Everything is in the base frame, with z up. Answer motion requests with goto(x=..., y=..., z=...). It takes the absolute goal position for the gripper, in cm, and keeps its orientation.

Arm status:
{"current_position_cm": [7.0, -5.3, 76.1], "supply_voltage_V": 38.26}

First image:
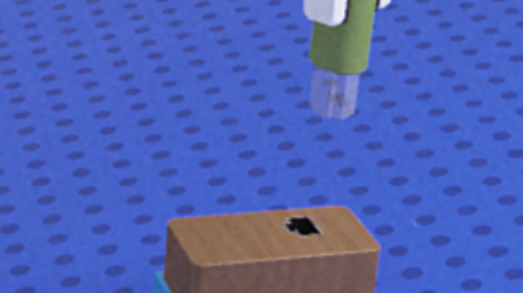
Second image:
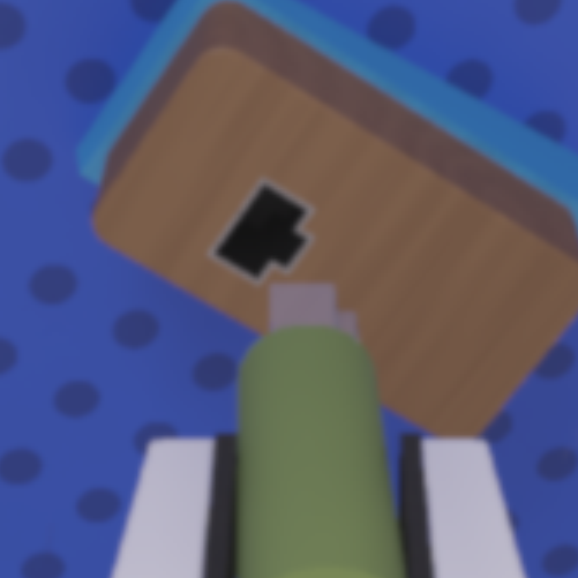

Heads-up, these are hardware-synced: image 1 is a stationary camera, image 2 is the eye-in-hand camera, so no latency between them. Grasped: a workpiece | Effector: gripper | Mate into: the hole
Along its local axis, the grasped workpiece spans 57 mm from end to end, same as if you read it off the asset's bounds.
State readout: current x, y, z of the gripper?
[7.0, -5.3, 76.1]

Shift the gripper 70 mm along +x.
goto(x=14.0, y=-5.3, z=76.1)
